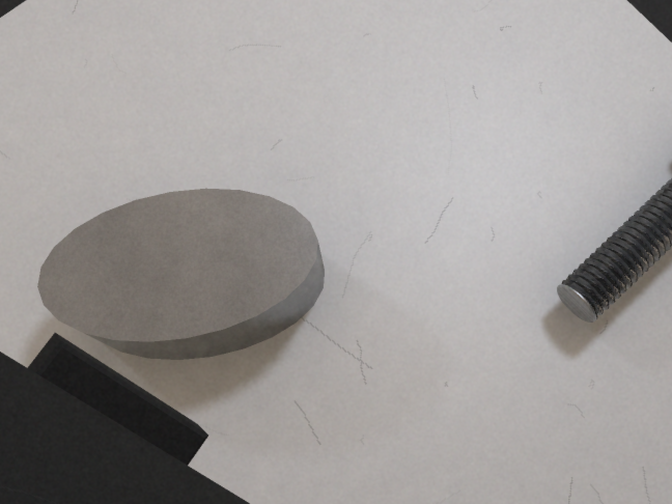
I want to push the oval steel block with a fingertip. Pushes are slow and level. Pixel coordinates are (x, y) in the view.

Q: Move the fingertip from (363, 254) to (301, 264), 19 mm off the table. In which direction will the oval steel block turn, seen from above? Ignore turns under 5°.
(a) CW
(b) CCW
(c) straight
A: c
